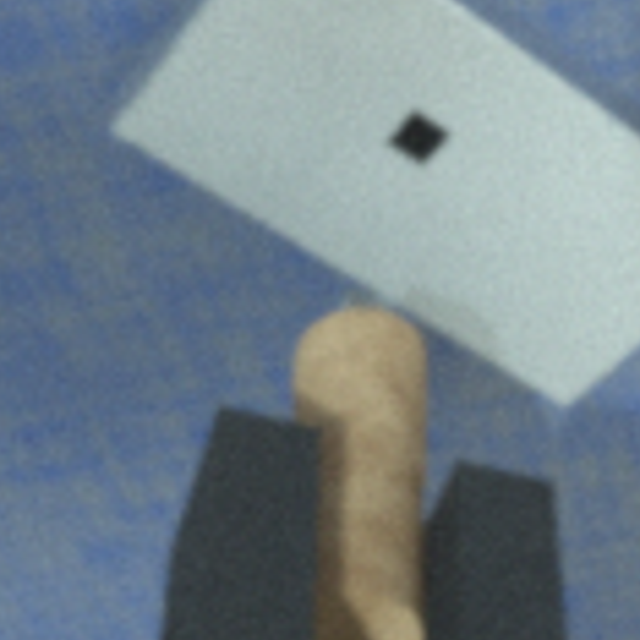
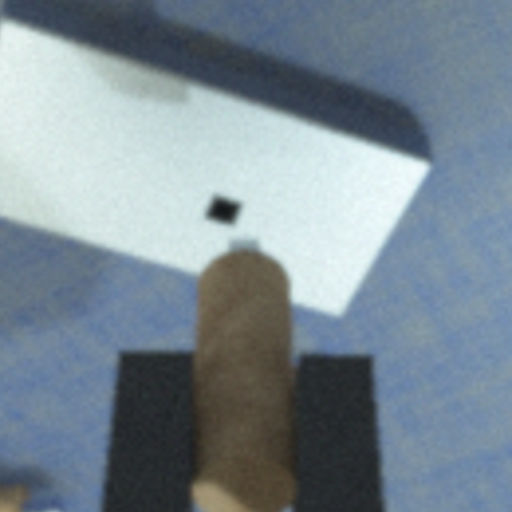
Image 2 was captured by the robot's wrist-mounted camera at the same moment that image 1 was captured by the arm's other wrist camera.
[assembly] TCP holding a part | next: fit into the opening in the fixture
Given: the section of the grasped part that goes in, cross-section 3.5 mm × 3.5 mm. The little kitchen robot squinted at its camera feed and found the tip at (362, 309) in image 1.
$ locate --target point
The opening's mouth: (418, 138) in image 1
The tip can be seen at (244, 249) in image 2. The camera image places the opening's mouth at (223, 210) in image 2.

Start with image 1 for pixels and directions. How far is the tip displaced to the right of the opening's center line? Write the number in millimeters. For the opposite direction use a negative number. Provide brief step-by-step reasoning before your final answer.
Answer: Tip at (362, 309), opening at (418, 138)
Gap along the axis ≈ 15.0 mm
Pushed straight in, it lands at (364, 193)
Its miss has a component of 54.4 px left
Scale that way ≈ 12.01 px/mm
Offset = 54.4 / 12.01 = 4.5 mm
Answer: -4.5
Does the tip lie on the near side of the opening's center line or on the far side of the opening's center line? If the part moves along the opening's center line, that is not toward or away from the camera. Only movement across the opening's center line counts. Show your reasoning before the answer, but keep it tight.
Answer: Image 1: tip at (362, 309), opening at (418, 138)
Image 2: tip at (244, 249), opening at (223, 210)
Let g be the gap along the axis, d the offset away from image 1's camera, and s the offset to the right in image 1
s ≈ -4.5 mm
In image 1 it looks 12.8 mm out along the axis: 0.57 g + 0.82 d + 0.02 s = 12.8
In image 2 it looks 4.0 mm out along the axis: 0.62 g - 0.74 d + 0.27 s = 4.0
Solving: g = 14.9 mm, d = 5.4 mm
Answer: far side
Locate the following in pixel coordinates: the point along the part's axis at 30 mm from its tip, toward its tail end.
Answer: (352, 600)
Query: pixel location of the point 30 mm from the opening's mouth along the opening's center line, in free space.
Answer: (423, 389)
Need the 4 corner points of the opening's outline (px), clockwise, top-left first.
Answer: (415, 108), (453, 134), (422, 167), (384, 142)
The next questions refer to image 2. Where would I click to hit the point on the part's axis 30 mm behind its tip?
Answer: (244, 462)
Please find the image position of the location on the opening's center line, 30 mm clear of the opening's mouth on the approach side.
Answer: (216, 391)
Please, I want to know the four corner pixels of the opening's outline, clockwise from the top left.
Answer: (213, 193), (244, 203), (233, 227), (202, 218)
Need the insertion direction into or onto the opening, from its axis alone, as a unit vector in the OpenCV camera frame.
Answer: [0.02, -0.77, 0.64]
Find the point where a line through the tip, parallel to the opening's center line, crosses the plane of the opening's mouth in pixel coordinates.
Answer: (246, 165)
